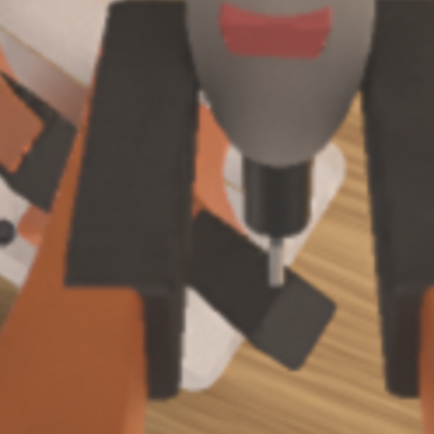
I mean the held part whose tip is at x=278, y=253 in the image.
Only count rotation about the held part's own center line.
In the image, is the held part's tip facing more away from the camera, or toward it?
away

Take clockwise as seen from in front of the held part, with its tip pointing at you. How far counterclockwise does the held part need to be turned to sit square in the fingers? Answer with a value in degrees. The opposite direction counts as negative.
-4
